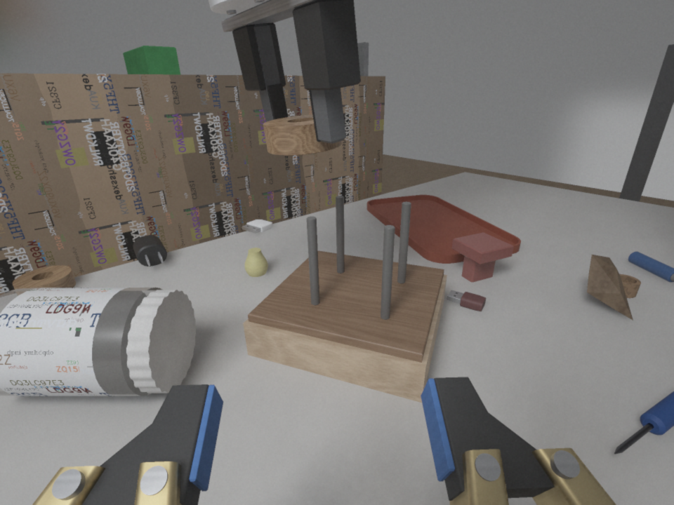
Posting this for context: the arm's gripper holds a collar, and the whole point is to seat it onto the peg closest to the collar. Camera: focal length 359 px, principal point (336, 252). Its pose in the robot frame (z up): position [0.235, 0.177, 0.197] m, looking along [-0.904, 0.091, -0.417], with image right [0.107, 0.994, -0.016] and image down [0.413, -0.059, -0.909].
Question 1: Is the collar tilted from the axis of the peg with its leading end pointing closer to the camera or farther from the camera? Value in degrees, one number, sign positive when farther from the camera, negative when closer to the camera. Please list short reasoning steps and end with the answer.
If it were straight, the collar would be seen about 82° from end-on
It's seen about 79° from end-on
Its top leans 82 - 79 = 3° closer to the camera, so its leading end points farther from the camera
Answer: 3

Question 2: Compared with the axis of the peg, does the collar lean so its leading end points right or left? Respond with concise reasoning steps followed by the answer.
Leading end at (305, 146)
10 mm back along its center line: (302, 129)
If it were straight, that would be at (304, 129)
The difference has a component of 1.3 px left
At about 1.69 px/mm, that's 1.3 / 1.69 = 0.8 mm
Its top leans asin(0.8 / 10) = 5° that way, so its leading end points right
Answer: right

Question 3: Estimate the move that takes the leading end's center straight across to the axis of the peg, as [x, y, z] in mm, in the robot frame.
[5.6, 1.6, 0.0]

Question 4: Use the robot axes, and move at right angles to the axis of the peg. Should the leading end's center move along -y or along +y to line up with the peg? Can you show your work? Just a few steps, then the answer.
Move right ≈ 1.7 mm, along [0.02, 1.00, 0.00]
Move farther from the camera ≈ -5.6 mm, along [-1.00, 0.02, 0.00]
y: 1.7 × 1.0 + -5.6 × 0.02 = 1.6 mm
Answer: +y

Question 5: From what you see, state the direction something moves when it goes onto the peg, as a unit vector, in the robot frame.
[0.00, 0.00, -1.00]
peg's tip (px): (311, 217)
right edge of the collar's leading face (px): (342, 142)
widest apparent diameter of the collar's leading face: 75 px
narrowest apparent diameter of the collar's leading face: 15 px
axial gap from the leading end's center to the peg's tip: 43.6 mm
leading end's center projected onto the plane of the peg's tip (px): (308, 215)
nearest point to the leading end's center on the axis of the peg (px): (308, 148)
